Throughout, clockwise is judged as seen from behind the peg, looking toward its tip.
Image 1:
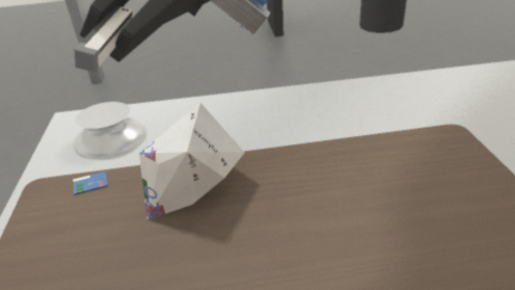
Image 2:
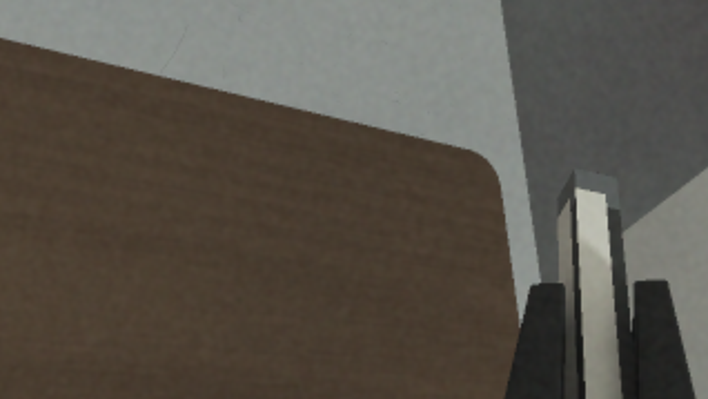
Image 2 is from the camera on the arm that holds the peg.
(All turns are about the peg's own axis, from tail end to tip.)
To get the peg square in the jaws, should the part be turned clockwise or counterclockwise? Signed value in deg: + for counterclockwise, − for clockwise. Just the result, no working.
+23
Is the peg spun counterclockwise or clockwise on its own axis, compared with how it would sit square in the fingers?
clockwise
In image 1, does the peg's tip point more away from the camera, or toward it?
toward
